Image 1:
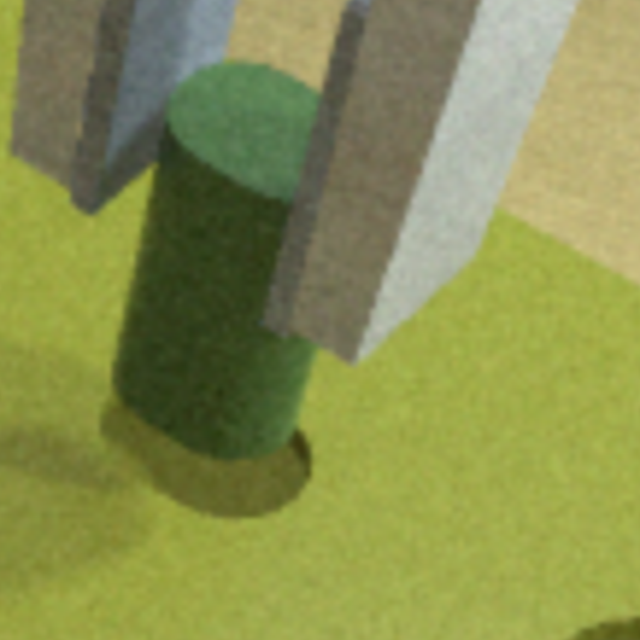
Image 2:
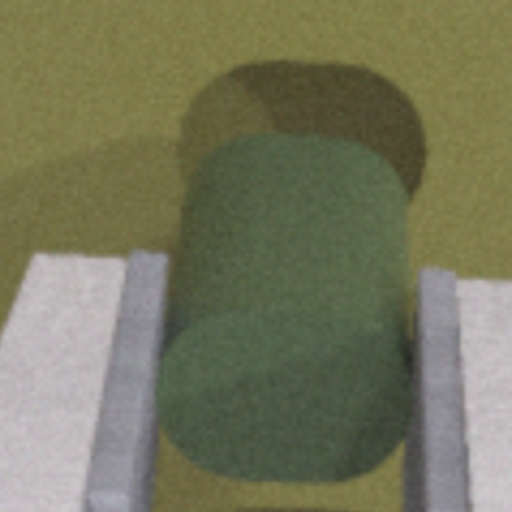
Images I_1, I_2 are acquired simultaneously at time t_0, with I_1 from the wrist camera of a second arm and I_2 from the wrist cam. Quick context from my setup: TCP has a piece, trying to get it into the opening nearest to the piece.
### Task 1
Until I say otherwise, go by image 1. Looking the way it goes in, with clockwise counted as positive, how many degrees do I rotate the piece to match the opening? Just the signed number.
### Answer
-2
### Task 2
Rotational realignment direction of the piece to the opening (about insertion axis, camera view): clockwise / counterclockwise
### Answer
counterclockwise
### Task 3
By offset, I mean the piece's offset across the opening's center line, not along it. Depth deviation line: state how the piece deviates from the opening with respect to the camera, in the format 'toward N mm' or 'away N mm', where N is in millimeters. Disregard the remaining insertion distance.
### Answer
toward 1.3 mm
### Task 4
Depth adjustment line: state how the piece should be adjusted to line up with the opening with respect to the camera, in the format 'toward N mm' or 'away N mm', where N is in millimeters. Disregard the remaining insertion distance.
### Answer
away 1.3 mm
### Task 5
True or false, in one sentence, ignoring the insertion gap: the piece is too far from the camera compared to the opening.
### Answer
False, it is not too far from the camera.
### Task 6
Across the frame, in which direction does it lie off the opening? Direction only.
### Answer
left
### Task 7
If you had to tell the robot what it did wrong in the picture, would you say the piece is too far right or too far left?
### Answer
I'd say it's too far left.
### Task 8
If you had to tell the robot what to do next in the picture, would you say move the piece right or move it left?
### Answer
I'd say move it right.
